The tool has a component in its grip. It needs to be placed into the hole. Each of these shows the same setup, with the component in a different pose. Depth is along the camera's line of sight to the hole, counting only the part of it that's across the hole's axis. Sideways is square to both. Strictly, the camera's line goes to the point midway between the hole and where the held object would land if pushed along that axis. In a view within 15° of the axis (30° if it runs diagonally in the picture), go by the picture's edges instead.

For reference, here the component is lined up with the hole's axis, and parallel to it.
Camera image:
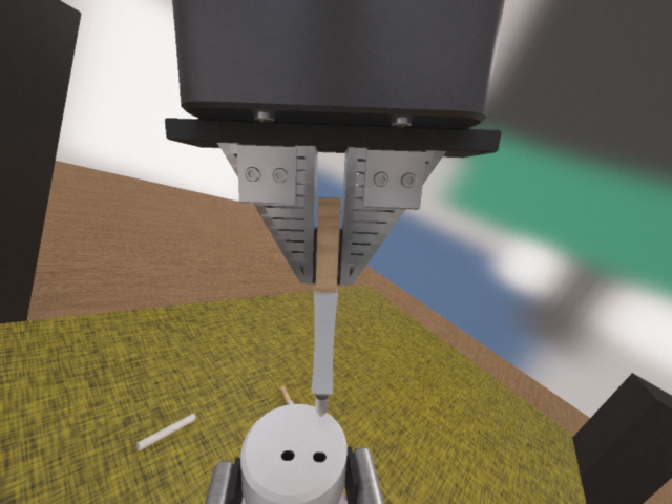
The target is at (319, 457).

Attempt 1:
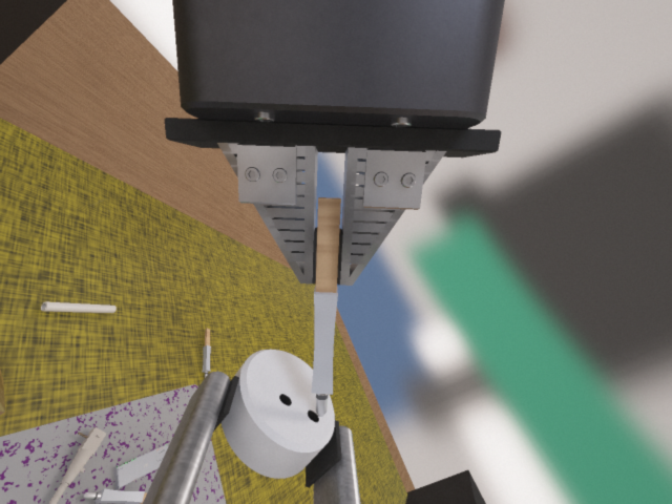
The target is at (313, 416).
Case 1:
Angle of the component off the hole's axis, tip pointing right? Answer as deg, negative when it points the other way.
29
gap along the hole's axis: 2.0 mm

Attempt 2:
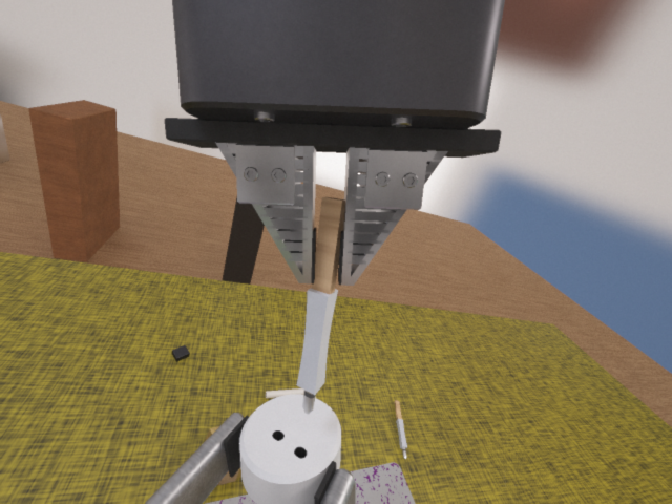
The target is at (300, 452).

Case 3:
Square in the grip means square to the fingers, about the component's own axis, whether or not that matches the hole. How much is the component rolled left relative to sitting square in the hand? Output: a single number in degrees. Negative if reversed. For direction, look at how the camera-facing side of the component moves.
28

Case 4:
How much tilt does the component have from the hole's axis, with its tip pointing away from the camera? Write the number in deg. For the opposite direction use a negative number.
2

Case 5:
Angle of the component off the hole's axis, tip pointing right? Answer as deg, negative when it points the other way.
-6

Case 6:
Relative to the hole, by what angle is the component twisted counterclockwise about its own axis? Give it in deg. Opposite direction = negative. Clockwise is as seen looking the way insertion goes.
8
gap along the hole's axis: 20.6 mm

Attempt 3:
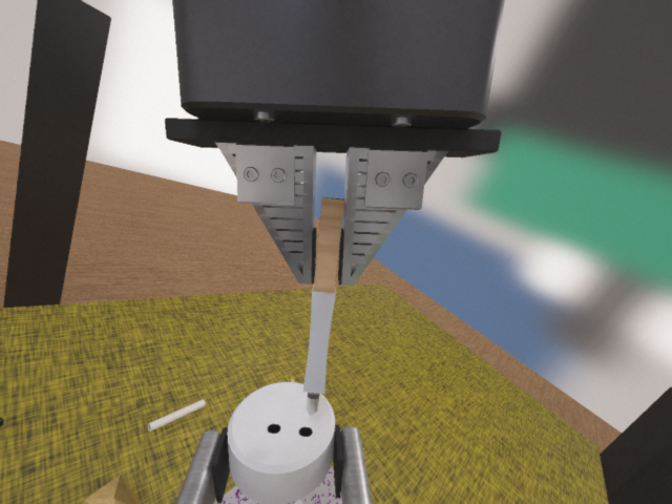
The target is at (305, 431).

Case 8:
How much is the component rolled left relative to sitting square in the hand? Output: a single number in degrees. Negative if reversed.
0

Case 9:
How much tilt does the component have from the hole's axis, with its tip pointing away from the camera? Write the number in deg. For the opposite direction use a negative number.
0

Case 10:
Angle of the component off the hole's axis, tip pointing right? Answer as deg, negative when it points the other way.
-3

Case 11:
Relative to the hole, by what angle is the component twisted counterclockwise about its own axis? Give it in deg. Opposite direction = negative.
4
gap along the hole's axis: 10.3 mm

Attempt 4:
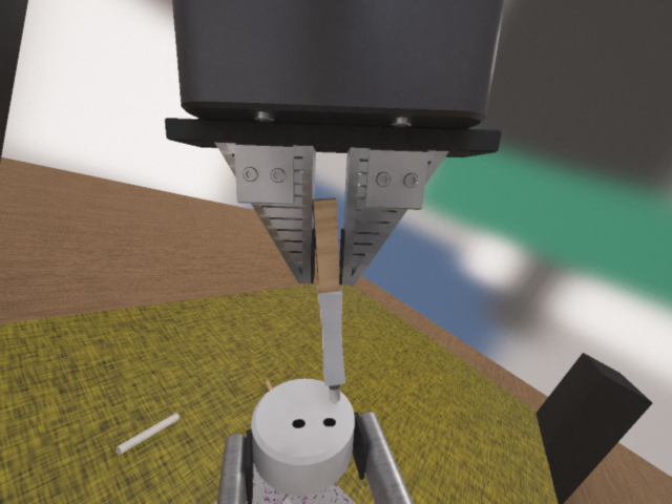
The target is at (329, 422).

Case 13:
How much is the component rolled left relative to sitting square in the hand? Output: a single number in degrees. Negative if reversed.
-8

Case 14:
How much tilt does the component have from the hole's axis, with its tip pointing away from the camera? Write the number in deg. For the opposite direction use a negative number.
6

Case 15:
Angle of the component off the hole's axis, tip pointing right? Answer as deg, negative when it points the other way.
5

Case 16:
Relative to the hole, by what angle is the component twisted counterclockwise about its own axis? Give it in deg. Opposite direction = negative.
2
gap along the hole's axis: 11.5 mm

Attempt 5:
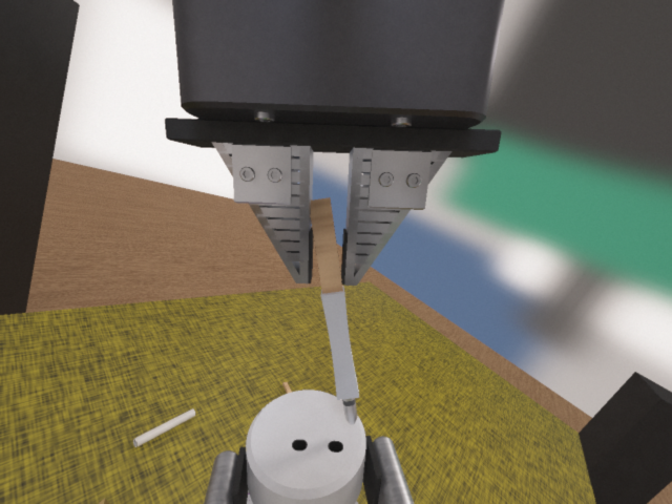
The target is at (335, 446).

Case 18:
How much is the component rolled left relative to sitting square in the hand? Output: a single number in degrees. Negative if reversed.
0

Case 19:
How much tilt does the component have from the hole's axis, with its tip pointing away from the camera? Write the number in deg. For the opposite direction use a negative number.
-3

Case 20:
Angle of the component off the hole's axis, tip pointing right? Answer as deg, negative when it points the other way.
11

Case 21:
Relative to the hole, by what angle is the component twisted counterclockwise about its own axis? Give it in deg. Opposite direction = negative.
0
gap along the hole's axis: 4.7 mm

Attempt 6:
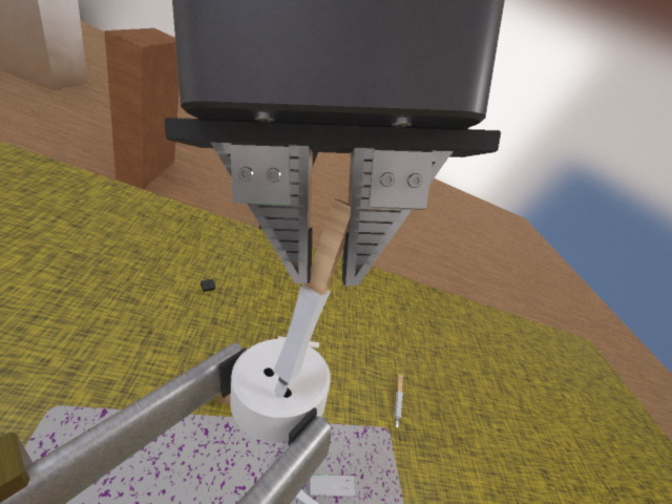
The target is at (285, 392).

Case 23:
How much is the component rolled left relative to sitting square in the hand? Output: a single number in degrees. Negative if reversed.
29

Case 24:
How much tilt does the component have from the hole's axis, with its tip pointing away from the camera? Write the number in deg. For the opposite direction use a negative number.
0

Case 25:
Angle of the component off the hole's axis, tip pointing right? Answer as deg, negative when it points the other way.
-9

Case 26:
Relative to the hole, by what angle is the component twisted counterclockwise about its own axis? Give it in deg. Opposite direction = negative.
16
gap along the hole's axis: 0.9 mm

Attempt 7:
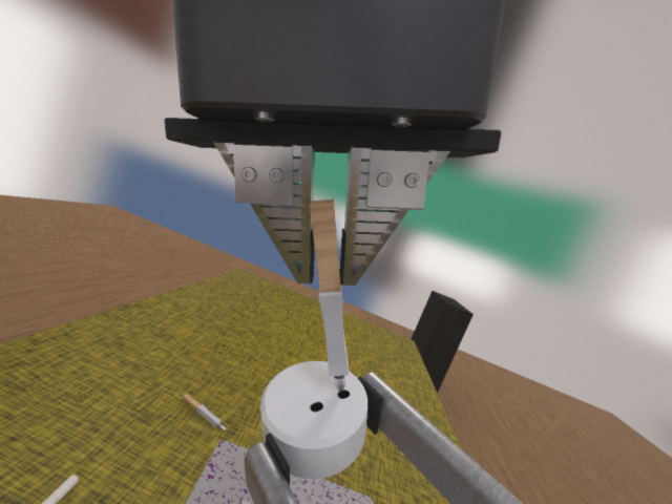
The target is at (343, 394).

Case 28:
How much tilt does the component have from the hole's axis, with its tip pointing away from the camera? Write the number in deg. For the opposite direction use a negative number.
10

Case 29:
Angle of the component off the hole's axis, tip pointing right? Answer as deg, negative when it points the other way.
5
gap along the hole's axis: 0.7 mm
